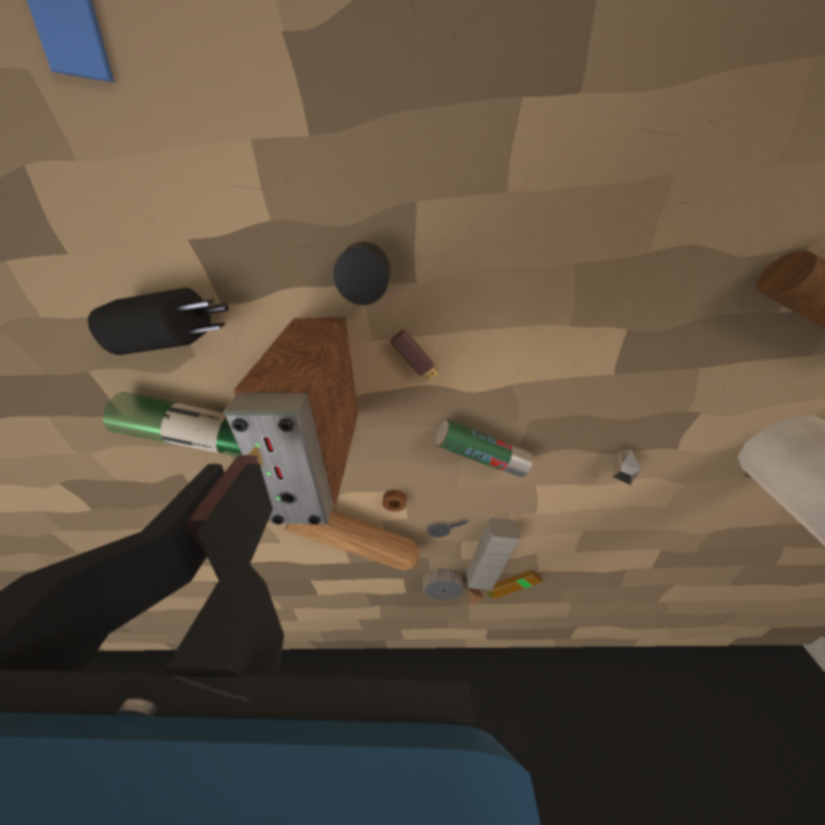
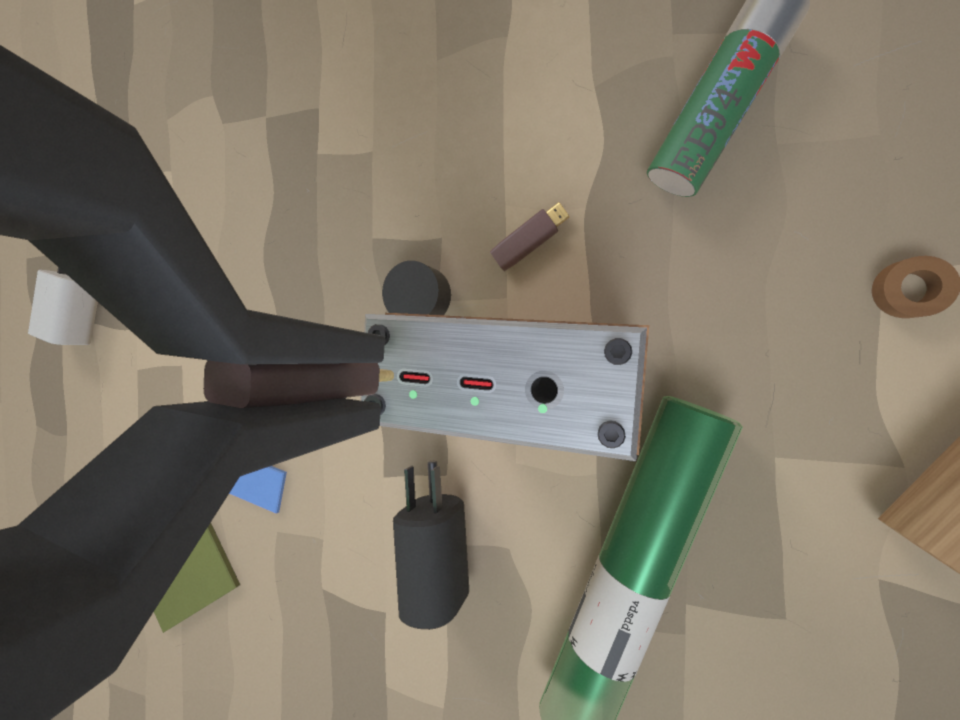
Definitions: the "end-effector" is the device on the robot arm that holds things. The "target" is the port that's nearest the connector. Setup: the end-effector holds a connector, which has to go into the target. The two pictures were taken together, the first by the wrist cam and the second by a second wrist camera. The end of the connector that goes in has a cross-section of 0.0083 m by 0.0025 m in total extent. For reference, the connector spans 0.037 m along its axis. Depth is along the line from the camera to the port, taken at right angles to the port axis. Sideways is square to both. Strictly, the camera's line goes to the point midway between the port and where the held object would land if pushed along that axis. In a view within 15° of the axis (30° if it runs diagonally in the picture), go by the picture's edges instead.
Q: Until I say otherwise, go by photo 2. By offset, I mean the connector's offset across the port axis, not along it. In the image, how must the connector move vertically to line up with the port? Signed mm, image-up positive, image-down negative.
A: -1.7 mm

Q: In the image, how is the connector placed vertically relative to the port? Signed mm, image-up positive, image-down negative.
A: +1.7 mm

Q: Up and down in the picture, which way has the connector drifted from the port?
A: Up

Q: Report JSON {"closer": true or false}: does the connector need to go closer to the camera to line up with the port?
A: {"closer": true}

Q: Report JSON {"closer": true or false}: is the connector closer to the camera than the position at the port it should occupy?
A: {"closer": false}

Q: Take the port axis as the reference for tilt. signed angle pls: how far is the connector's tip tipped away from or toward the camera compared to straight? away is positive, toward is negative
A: -7°

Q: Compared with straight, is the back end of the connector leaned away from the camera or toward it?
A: Away from the camera

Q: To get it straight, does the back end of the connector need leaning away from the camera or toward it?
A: Toward the camera

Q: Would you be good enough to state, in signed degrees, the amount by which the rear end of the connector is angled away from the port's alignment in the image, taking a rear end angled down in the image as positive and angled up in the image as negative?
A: -2°

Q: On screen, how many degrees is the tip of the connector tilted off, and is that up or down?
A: 2°, down

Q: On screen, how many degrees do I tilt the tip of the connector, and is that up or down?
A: 2°, up
